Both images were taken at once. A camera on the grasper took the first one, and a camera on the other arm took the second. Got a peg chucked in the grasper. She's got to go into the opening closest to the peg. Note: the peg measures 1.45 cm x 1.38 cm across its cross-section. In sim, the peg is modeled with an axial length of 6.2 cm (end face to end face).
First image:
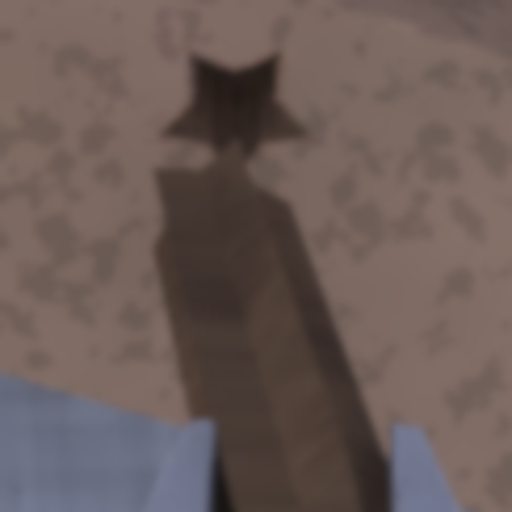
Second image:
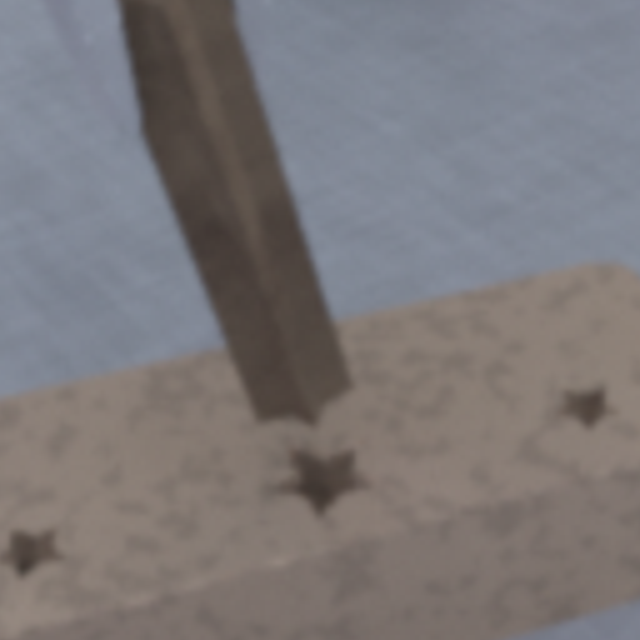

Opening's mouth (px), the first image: [234, 114]
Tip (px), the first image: [214, 205]
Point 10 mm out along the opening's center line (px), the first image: [232, 148]
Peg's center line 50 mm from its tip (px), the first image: [290, 465]
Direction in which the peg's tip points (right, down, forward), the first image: [-0.13, -0.33, 0.93]
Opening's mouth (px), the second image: [322, 475]
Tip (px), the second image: [302, 396]
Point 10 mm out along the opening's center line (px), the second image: [314, 422]
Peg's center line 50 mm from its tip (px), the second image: [188, 81]
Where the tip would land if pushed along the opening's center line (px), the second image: [310, 447]
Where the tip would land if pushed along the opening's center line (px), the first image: [216, 171]
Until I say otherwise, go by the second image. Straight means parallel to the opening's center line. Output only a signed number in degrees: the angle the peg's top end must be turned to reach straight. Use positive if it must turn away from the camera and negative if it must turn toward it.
2
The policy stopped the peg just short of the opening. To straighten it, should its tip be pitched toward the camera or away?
Its tip should be pitched toward the camera.
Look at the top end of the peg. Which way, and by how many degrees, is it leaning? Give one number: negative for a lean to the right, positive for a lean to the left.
+8°
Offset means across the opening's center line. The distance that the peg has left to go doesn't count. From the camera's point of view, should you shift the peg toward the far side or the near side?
The near side
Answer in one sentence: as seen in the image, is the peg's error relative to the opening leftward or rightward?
Its error is leftward.
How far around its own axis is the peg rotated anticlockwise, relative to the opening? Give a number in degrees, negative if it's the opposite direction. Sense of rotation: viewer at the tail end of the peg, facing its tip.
+18
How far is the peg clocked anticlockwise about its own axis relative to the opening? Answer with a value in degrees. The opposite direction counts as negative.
+18
